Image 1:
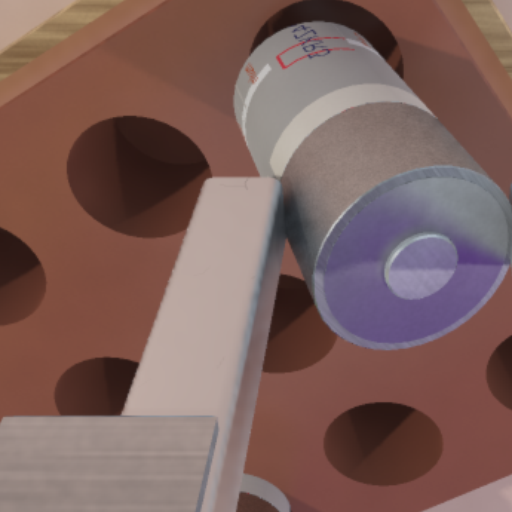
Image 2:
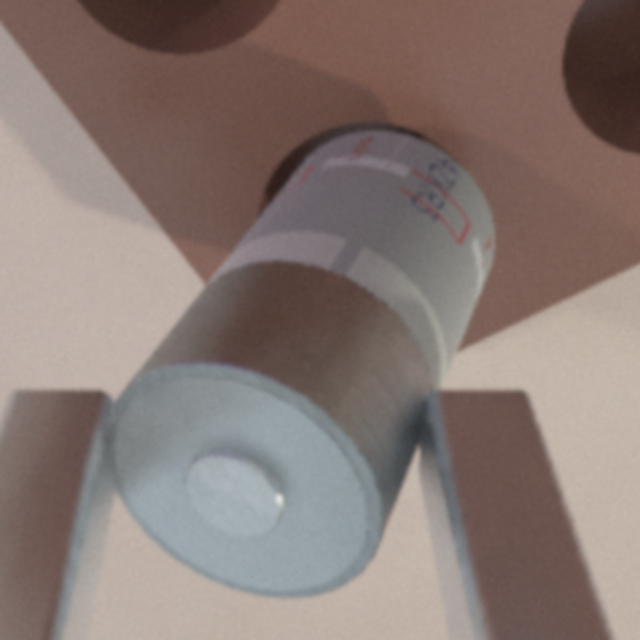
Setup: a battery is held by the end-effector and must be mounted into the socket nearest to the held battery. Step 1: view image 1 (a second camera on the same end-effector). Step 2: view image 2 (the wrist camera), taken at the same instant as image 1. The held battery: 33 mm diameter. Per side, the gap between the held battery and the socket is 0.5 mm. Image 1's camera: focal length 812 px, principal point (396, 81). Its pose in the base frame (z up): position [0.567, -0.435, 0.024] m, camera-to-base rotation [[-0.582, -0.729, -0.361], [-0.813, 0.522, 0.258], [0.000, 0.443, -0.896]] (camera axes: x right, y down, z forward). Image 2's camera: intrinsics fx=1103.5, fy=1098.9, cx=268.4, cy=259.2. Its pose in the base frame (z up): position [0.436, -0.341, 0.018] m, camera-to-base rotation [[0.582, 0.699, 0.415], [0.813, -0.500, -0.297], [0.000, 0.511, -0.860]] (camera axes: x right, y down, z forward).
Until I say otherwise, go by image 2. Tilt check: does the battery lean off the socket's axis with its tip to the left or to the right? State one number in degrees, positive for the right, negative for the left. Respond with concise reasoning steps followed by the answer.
Tip at (387, 229)
50 mm back along its center line: (272, 427)
If it were straight, that would be at (428, 441)
The difference has a component of 151.8 px to the left
At about 8.65 px/mm, that's 151.8 / 8.65 = 17.5 mm
Its tail end leans asin(17.5 / 50) = 20° that way, so its tip points to the right
Answer: 20

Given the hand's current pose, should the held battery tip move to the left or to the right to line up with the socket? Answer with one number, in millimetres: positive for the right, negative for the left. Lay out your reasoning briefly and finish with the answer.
Tip at (387, 229), socket at (365, 220)
Gap along the axis ≈ 6.9 mm
Pushed straight in, it lands at (383, 208)
Its miss has a component of 20.1 px to the right
Scale that way ≈ 6.32 px/mm
Offset = 20.1 / 6.32 = 3.2 mm
Answer: -3.2

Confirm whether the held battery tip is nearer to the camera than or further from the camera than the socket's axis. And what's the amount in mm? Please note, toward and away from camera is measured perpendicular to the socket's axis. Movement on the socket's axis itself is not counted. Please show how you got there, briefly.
Image 2: tip at (387, 229), socket at (365, 220)
Image 1: tip at (310, 93), socket at (326, 70)
Let g be the gap along the axis, d the offset away from image 2's camera, and s the offset to the right in image 2
s ≈ 3.2 mm
In image 2 it looks 2.0 mm out along the axis: 0.49 g + 0.87 d - 0.02 s = 2.0
In image 1 it looks 5.4 mm out along the axis: 0.44 g - 0.83 d + 0.35 s = 5.4
Solving: g = 6.9 mm, d = -1.5 mm
Answer: nearer, 1.5 mm

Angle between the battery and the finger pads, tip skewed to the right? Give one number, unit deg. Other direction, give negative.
21

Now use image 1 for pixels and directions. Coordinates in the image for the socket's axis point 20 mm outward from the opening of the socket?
(318, 114)

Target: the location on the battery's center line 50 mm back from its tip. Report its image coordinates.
(393, 223)

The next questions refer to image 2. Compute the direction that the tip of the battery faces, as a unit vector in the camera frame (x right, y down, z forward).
[0.36, -0.49, 0.80]

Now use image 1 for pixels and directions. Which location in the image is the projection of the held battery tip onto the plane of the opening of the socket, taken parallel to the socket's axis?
(313, 79)

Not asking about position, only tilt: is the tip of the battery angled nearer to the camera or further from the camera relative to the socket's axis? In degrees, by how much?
further, 5°

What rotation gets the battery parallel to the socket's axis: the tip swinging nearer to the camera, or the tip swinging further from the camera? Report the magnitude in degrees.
nearer, 5°

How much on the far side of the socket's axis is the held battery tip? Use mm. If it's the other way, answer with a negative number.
2.7

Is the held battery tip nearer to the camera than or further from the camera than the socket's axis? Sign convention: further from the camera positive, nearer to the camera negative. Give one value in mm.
2.7

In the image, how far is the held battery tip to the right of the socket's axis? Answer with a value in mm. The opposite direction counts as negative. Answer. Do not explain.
-2.3
